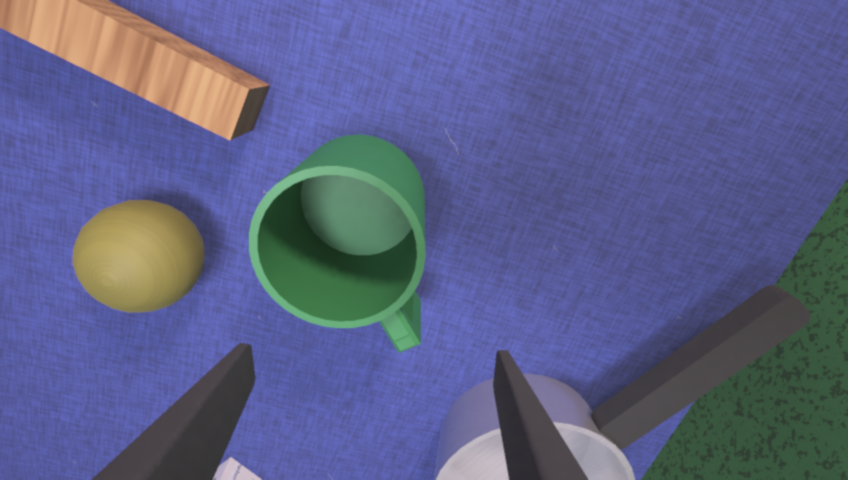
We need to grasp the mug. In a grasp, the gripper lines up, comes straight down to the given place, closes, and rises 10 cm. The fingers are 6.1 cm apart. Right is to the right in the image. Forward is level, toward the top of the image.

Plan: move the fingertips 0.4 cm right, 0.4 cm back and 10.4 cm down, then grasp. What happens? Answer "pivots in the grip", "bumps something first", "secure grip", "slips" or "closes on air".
secure grip

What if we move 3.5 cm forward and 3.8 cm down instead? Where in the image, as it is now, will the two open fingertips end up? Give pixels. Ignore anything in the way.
(280, 187) and (483, 193)

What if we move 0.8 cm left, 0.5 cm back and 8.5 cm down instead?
(305, 249) and (447, 253)

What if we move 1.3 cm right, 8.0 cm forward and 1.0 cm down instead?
(280, 14) and (573, 24)

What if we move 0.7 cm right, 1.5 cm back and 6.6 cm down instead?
(332, 290) and (485, 295)
